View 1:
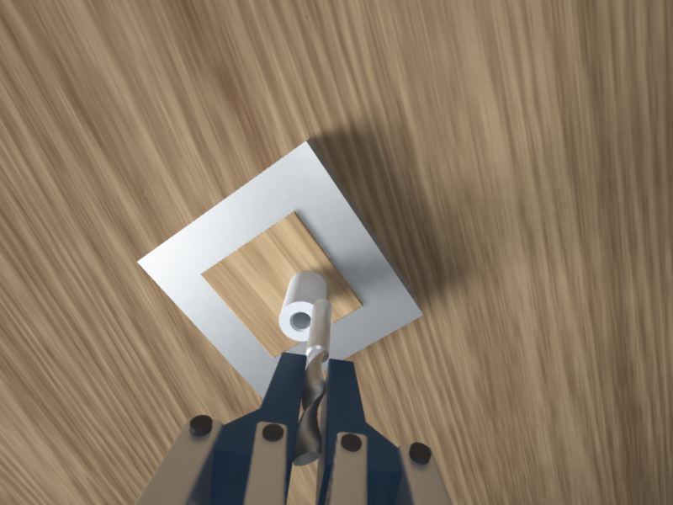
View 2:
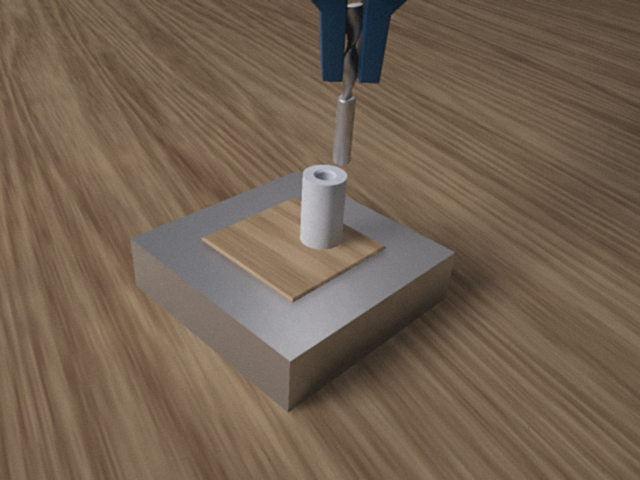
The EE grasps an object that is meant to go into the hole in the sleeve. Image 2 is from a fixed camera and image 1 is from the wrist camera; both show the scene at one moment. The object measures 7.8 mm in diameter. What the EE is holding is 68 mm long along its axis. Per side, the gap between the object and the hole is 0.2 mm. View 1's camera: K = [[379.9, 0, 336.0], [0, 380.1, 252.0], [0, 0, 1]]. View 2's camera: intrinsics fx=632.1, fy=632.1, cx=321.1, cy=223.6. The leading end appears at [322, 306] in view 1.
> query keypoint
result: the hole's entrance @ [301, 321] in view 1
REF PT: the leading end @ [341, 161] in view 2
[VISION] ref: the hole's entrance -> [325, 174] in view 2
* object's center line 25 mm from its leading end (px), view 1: [318, 345]
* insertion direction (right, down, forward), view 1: [0.01, -0.35, 0.94]
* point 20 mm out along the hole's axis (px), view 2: [327, 131]
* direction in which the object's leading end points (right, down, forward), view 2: [-0.06, 0.81, 0.59]
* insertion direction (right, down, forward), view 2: [-0.05, 0.85, 0.53]
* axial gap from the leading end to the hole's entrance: 1.6 mm
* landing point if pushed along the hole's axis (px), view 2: [340, 165]
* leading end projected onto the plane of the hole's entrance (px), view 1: [322, 304]
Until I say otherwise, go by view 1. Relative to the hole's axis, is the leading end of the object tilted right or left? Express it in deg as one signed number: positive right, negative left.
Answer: 0
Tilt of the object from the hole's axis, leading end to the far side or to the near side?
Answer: near side
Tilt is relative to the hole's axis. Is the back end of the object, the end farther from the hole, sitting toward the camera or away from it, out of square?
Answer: Away from it
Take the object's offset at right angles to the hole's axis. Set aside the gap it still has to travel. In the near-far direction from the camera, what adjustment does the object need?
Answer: Move it farther from the camera.
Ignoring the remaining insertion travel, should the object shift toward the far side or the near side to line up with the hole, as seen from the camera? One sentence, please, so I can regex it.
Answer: It should shift toward the far side.
